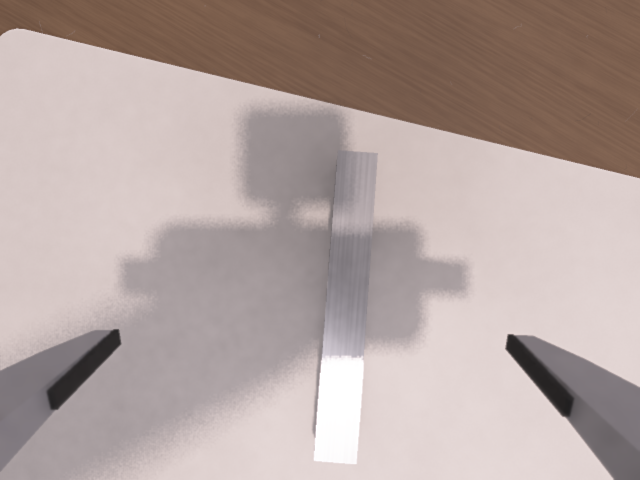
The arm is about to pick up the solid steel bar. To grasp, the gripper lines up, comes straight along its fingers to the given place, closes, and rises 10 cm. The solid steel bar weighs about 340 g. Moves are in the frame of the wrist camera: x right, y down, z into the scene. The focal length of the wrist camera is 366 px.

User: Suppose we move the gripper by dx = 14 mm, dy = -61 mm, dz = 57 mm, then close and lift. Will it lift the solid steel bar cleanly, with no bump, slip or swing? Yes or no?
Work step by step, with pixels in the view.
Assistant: Open fingertips: (228, 154) and (469, 156)
Their height above the table: 27 mm
Way in: clear.
Between the pads: nothing. They close 9 mm short of it.
Answer: No

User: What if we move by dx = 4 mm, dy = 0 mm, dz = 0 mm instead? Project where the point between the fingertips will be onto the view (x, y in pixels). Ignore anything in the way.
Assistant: (328, 338)

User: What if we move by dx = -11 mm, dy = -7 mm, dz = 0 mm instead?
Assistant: (270, 313)

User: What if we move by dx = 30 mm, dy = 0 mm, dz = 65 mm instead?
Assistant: (384, 298)

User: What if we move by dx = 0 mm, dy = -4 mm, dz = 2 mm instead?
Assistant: (312, 319)

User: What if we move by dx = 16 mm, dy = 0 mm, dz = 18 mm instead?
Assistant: (363, 322)

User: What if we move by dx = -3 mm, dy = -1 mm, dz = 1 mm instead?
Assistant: (302, 332)

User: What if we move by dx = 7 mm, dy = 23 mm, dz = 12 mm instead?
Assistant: (337, 406)

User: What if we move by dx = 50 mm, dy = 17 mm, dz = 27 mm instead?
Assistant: (462, 369)
